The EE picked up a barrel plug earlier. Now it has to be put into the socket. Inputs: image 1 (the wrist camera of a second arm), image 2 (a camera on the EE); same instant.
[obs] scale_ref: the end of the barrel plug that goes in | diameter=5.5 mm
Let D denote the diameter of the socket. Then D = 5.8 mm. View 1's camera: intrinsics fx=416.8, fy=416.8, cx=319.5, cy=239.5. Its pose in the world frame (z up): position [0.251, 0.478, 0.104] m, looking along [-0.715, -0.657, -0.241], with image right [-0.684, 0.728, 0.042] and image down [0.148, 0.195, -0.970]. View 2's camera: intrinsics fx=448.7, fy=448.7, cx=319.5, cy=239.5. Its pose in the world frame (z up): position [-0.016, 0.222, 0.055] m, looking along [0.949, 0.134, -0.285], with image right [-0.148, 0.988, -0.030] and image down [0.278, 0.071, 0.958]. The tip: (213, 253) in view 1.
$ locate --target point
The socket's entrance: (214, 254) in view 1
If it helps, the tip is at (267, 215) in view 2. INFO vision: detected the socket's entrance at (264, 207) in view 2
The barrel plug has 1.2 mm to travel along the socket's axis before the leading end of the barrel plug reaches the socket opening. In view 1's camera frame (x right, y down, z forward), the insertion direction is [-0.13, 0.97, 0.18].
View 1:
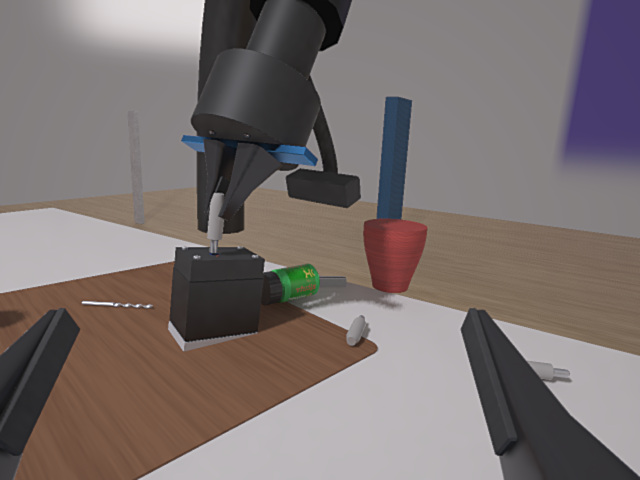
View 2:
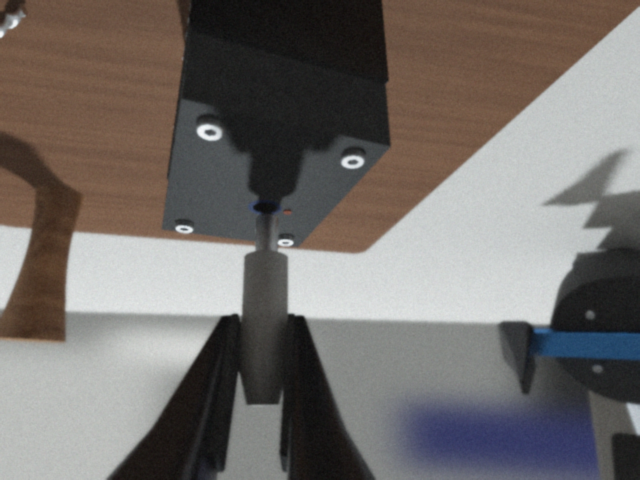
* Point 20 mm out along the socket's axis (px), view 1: (217, 227)
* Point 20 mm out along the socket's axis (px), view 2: (261, 287)
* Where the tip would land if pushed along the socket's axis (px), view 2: (267, 211)

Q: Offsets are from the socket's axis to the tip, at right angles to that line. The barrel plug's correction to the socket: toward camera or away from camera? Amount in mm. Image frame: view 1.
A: Away from camera, 1.8 mm.

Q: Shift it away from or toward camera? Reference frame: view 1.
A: Away
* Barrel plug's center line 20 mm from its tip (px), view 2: (265, 295)
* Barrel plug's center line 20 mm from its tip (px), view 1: (215, 226)
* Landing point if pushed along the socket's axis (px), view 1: (213, 254)

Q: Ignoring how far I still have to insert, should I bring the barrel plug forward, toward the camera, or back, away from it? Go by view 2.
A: I should bring it forward.

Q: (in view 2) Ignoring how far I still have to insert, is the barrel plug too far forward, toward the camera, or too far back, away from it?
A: It's too far back.
